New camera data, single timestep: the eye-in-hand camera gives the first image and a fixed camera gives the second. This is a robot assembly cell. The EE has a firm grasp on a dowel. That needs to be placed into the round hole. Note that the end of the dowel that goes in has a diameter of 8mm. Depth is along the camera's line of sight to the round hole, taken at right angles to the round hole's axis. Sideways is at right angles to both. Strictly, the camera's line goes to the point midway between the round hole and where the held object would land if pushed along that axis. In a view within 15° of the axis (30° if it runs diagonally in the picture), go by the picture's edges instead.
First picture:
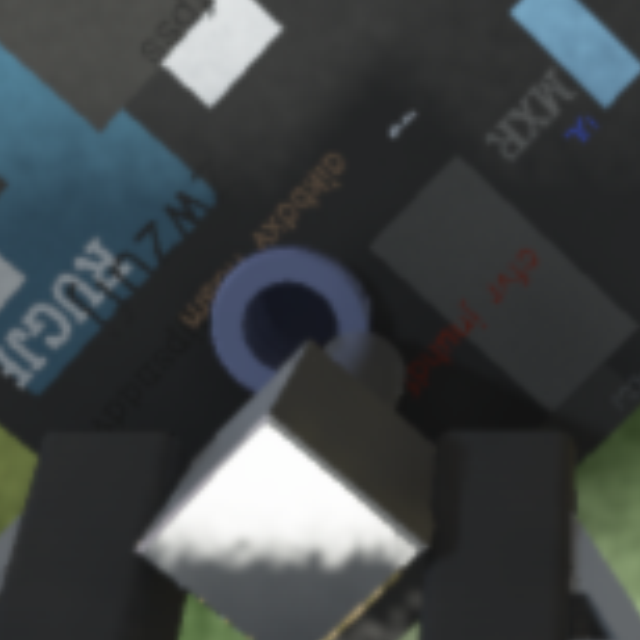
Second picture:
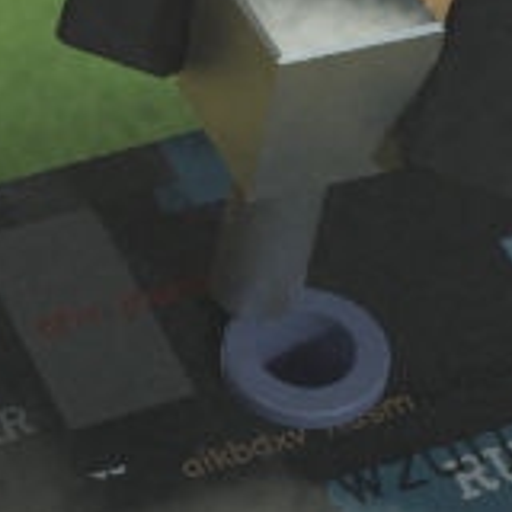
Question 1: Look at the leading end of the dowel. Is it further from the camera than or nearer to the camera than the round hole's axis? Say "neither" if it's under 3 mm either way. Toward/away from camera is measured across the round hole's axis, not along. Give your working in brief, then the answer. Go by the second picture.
The second picture: tip at (255, 288), round hole at (306, 348)
The first picture: tip at (361, 372), round hole at (290, 328)
Let g be the gap along the axis, d the offset away from the second picture's camera, and s the offset to the right in the second picture
s ≈ -5.1 mm
In the second picture it looks 4.4 mm out along the axis: 0.65 g + 0.76 d + 0.01 s = 4.4
In the first picture it looks 7.5 mm across the axis (right is positive): 0.76 d - 0.65 s = 7.5
Solving: g = 0.4 mm, d = 5.5 mm
=> further
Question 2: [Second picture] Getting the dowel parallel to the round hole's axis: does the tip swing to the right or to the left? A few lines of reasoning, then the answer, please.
Tip at (255, 288)
30 mm back along its center line: (312, 27)
If it were straight, that would be at (291, 40)
The difference has a component of 18.5 px to the right
At about 12.64 px/mm, that's 18.5 / 12.64 = 1.5 mm
Its rear end leans asin(1.5 / 30) = 3° that way, so its tip points to the left
=> right
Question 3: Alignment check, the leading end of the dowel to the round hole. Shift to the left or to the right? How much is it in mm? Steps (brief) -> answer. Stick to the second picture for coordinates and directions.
Tip at (255, 288), round hole at (306, 348)
Gap along the axis ≈ 0.5 mm
Pushed straight in, it lands at (254, 292)
Its miss has a component of 59.8 px to the left
Scale that way ≈ 11.62 px/mm
Offset = 59.8 / 11.62 = 5.1 mm
=> right, 5.1 mm
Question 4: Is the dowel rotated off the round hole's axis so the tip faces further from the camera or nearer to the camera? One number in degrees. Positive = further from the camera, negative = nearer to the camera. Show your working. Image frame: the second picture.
If it were straight, the dowel would be seen about 41° from end-on
It's seen about 45° from end-on
Its rear end leans 45 - 41 = 4° further from the camera, so its tip points nearer to the camera
=> -4
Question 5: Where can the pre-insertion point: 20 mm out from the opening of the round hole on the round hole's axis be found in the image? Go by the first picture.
(243, 395)
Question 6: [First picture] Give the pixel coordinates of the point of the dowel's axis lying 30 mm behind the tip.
(293, 522)
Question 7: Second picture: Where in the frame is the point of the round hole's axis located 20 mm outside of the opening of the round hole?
(333, 190)
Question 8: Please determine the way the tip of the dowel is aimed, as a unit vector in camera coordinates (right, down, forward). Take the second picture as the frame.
[-0.09, 0.68, 0.73]
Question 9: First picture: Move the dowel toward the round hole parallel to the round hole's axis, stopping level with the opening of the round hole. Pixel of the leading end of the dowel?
(362, 370)
